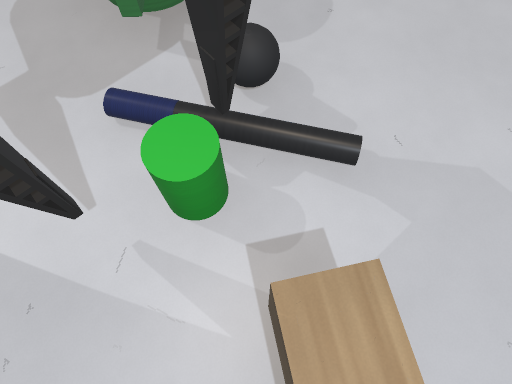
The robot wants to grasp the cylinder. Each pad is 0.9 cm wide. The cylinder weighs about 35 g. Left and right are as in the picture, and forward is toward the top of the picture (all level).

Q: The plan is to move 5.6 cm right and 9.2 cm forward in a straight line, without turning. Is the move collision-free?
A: No
